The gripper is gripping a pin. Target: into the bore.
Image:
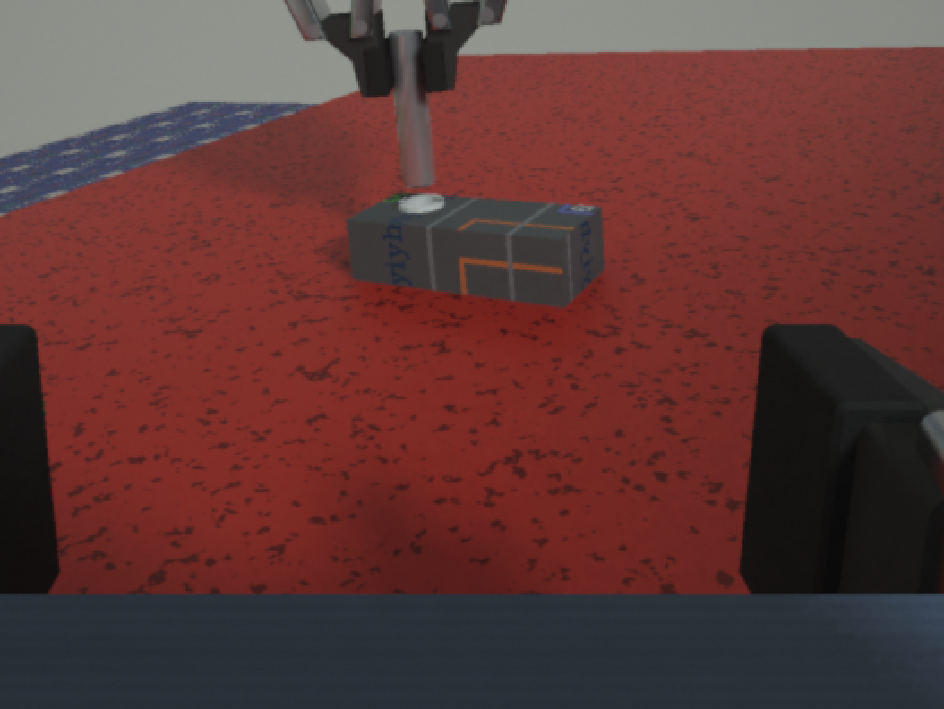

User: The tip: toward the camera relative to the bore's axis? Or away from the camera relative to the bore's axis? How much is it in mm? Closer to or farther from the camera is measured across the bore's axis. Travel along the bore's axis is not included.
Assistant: Unclear from this view: probably between 1 mm toward and 9 mm away. I'd look again from closer, or from another side.
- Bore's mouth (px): [420, 200]
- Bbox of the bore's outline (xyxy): [403, 195, 437, 205]
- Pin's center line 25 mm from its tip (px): [412, 113]
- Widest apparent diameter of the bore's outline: 34 px
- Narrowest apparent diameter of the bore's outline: 9 px
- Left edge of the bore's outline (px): [403, 202]
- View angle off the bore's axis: 74 degrees
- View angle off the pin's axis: 75 degrees
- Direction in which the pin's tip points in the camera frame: [0.10, 0.96, 0.27]
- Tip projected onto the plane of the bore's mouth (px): [421, 200]
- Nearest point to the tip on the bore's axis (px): [419, 183]
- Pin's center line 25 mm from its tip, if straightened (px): [412, 113]
